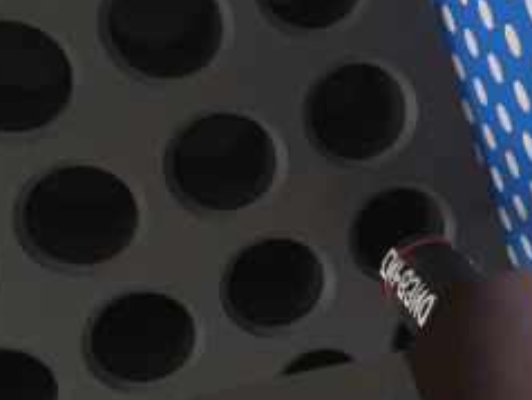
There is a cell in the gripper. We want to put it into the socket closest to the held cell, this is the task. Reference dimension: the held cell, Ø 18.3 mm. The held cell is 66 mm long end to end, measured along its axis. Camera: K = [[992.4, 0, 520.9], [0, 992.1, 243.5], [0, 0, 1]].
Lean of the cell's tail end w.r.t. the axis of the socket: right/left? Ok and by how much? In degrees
0°
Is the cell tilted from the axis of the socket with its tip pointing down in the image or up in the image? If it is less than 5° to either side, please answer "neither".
neither
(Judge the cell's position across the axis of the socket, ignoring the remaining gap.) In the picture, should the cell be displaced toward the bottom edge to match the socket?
No
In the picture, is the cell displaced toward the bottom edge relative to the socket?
Yes
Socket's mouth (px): (403, 234)
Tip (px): (421, 273)
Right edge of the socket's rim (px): (447, 228)
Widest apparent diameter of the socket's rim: 93 px
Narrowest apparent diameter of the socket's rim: 84 px
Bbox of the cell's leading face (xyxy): [379, 232, 461, 312]
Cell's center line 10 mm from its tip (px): (435, 289)
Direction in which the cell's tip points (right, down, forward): [-0.38, -0.30, 0.88]
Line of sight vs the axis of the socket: 25°
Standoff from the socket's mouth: 12 mm
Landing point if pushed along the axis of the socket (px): (405, 253)
